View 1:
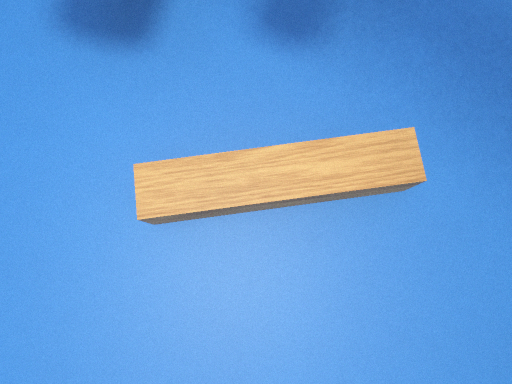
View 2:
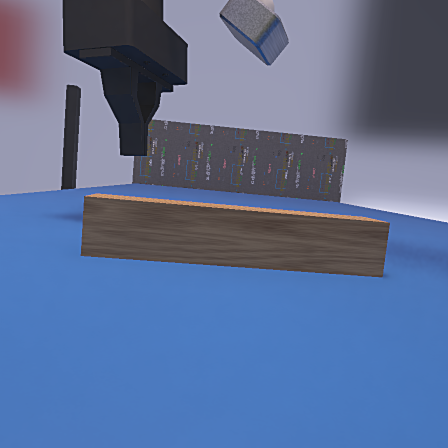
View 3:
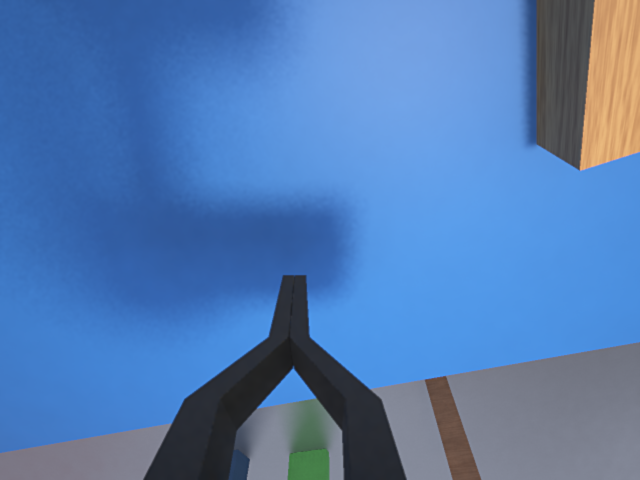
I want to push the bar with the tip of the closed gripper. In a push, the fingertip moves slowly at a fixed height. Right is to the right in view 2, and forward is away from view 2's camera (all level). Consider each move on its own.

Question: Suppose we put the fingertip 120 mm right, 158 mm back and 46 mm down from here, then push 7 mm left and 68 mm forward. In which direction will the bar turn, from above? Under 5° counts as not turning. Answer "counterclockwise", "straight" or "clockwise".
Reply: counterclockwise

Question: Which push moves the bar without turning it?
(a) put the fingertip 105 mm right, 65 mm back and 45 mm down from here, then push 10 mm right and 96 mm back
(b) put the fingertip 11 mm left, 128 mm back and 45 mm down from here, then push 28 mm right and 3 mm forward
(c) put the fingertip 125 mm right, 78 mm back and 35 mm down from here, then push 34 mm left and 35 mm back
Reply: (b)

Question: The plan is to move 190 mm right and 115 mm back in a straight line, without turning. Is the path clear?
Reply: Yes.

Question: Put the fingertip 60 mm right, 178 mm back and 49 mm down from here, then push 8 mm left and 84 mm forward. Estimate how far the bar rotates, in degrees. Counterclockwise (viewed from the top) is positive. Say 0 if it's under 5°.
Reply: -37

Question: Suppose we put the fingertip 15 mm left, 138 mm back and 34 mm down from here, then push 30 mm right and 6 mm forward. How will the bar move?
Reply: It slides along with almost no turn.

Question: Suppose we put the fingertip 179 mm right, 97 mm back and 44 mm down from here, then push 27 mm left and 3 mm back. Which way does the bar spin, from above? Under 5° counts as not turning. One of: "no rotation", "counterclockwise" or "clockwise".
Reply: no rotation

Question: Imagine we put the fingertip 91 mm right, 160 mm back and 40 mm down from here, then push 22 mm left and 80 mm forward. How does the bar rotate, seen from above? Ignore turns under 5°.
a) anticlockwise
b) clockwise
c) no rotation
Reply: b

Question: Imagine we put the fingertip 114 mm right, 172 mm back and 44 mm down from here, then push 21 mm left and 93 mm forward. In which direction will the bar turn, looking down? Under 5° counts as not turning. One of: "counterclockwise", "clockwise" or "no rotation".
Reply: counterclockwise

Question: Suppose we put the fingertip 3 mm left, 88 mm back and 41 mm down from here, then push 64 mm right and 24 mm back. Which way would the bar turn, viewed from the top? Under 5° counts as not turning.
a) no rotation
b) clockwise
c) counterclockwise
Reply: c

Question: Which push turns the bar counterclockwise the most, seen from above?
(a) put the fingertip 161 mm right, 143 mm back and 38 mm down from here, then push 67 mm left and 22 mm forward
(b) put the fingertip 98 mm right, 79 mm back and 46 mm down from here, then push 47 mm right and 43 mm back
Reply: (a)

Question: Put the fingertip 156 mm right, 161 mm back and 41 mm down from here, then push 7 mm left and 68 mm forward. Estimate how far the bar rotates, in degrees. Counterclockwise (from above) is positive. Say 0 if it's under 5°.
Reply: 26

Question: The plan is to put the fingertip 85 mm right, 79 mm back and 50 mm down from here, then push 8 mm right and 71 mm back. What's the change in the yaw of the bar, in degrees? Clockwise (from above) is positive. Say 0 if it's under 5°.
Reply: 21
